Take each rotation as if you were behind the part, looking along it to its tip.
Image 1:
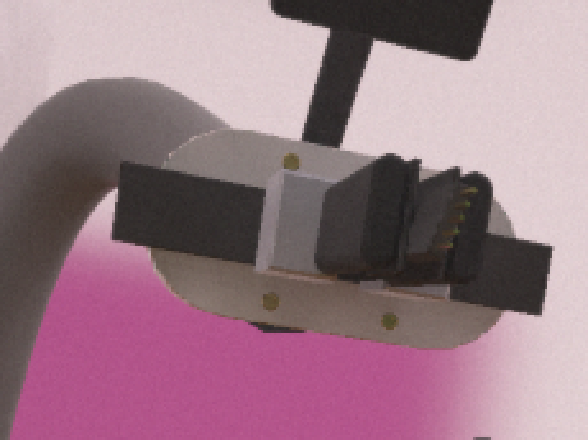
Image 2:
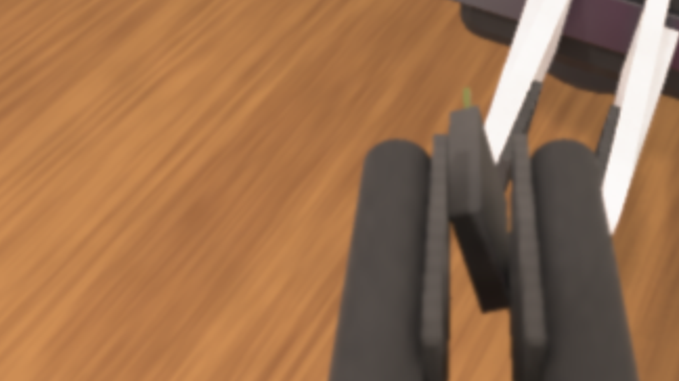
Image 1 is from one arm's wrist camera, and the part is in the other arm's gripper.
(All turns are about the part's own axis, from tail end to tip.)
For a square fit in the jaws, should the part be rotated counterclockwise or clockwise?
Clockwise

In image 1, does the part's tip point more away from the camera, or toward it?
Toward

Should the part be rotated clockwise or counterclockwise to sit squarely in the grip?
Clockwise
